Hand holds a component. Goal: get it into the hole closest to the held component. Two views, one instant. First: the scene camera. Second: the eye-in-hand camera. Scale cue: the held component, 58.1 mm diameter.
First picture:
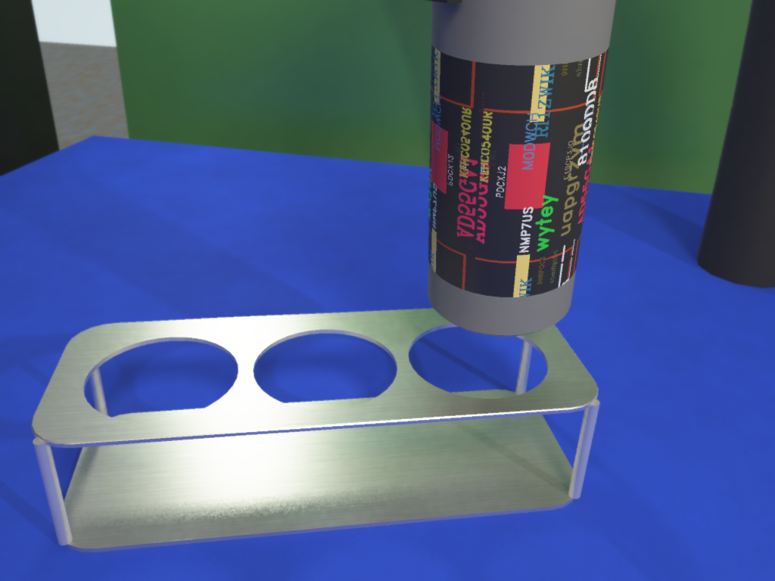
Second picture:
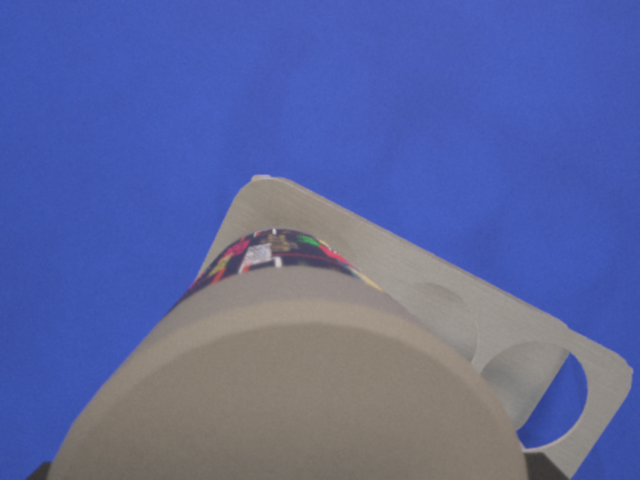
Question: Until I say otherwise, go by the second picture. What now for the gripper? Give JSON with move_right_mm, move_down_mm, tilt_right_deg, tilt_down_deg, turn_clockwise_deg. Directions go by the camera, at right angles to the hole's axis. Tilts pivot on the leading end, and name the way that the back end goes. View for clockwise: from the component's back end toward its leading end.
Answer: {"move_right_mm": 7.3, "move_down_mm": 0.9, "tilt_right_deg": -6, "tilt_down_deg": 3, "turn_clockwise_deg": 0}
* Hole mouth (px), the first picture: [477, 357]
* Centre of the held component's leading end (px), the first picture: [498, 297]
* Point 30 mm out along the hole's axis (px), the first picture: [484, 294]
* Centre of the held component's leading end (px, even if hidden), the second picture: [278, 297]
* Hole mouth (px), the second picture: [298, 282]
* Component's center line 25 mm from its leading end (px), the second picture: [279, 313]
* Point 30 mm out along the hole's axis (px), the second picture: [296, 301]
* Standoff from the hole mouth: 27.2 mm
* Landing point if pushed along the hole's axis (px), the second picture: [283, 281]
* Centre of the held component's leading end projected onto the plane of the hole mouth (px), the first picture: [491, 353]
